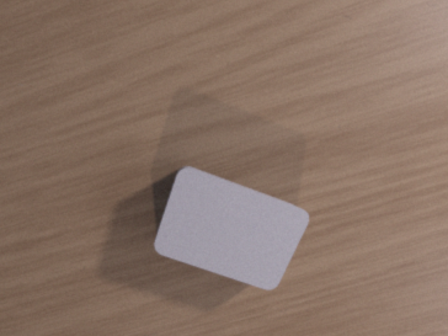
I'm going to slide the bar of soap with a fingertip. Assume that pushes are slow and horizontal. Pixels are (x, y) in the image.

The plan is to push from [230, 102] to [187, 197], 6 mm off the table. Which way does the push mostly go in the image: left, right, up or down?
down

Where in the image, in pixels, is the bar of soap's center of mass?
[227, 228]

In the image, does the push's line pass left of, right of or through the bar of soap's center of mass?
Left of it

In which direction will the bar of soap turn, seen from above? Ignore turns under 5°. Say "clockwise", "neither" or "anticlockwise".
anticlockwise
